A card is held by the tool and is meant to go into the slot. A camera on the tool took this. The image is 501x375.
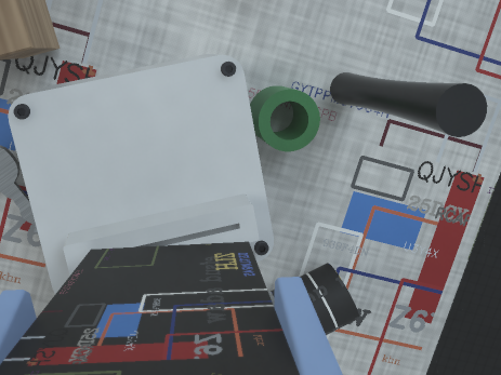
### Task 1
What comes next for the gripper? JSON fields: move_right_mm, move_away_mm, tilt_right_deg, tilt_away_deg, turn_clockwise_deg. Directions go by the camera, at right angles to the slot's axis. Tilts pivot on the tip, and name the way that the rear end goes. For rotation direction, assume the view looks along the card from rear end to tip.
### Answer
{"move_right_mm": -2.1, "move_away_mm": -0.2, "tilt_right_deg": 6, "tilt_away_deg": 8, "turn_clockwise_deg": -8}
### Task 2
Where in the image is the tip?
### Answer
(169, 246)
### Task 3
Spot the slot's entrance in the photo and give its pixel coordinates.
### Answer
(162, 243)
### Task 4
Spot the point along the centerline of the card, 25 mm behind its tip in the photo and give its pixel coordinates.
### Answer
(164, 271)
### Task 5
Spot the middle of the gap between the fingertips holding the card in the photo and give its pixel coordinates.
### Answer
(154, 309)
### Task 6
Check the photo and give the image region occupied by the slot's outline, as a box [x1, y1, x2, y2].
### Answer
[84, 223, 239, 263]
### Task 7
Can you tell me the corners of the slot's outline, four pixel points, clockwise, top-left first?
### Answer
(84, 258), (238, 223), (239, 228), (86, 263)
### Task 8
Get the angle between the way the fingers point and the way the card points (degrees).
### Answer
24
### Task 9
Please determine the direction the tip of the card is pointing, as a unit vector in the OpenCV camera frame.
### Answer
[0.03, -0.01, 1.00]
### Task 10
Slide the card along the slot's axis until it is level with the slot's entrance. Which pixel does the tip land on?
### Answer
(169, 242)
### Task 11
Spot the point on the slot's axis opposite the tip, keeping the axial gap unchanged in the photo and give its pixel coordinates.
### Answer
(163, 247)
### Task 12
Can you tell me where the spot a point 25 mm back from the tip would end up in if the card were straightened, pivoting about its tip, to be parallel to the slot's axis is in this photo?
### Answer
(174, 282)
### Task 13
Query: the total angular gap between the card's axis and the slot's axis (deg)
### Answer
10
